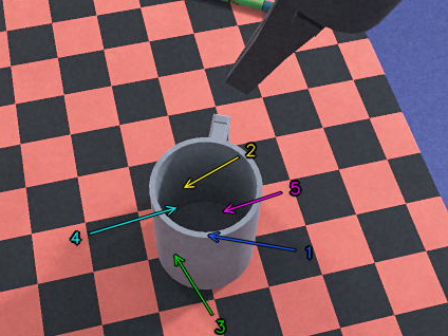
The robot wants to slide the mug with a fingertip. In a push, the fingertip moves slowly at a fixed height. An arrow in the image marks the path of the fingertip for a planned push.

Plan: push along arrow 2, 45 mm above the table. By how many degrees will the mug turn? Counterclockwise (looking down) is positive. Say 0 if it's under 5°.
21
